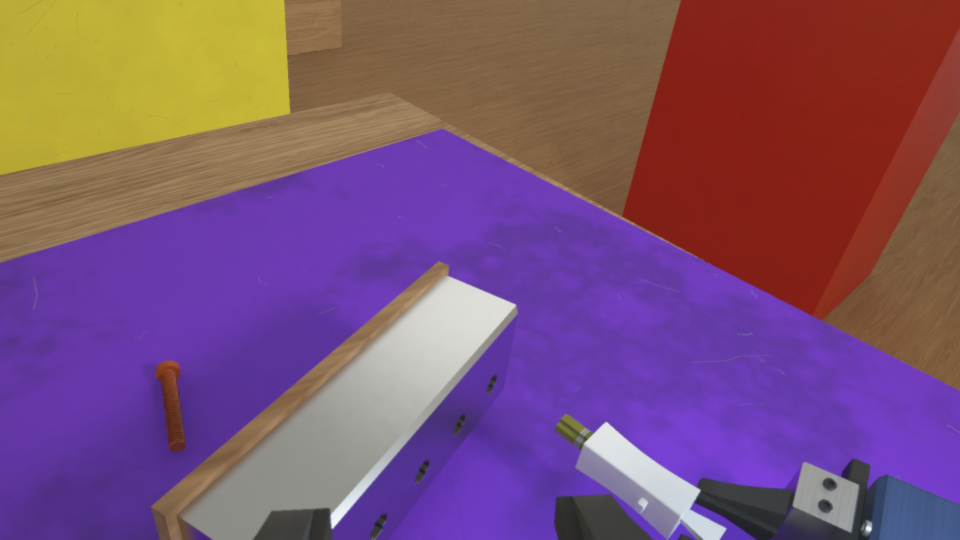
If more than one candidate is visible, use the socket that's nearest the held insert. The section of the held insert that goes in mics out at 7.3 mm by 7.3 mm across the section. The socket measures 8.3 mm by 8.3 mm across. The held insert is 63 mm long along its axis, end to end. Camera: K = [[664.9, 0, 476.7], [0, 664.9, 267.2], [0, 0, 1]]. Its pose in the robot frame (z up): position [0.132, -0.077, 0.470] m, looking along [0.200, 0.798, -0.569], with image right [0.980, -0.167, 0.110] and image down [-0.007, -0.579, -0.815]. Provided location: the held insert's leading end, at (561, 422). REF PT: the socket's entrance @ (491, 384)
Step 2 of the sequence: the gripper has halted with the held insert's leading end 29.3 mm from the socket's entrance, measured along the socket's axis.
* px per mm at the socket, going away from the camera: 0.7
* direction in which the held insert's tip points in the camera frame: [-0.73, -0.49, 0.47]

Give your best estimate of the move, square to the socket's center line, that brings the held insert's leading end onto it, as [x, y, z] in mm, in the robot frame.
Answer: [0.0, 0.1, 2.2]

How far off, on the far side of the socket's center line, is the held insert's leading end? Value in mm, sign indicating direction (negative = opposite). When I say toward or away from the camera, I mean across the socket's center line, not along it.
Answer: 2

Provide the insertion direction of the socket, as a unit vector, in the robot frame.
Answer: [-0.78, 0.63, 0.00]

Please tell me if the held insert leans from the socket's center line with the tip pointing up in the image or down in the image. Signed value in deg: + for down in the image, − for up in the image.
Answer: -11.1

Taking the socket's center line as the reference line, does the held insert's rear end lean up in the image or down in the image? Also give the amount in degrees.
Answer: 11.1 deg down
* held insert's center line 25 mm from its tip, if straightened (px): (625, 453)
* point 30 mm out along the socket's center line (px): (563, 419)

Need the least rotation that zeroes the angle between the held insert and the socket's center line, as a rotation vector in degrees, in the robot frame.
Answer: [-2, -2, 13]

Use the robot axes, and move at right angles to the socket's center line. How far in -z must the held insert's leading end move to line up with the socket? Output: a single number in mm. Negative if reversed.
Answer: -2
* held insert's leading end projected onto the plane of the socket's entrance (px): (490, 388)

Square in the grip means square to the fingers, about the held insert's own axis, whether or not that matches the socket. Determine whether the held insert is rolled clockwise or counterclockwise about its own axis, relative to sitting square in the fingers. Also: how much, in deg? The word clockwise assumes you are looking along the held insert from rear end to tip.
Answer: 11.8 deg clockwise
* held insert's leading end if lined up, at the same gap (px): (562, 418)
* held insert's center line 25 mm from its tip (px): (618, 465)

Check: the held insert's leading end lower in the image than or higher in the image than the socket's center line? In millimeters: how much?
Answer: 2 mm lower
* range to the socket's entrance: 25.6 cm

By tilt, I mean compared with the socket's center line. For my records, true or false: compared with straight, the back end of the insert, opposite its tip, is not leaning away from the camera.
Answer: True

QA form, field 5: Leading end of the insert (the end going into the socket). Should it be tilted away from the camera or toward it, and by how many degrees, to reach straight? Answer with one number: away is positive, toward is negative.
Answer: -6.8°
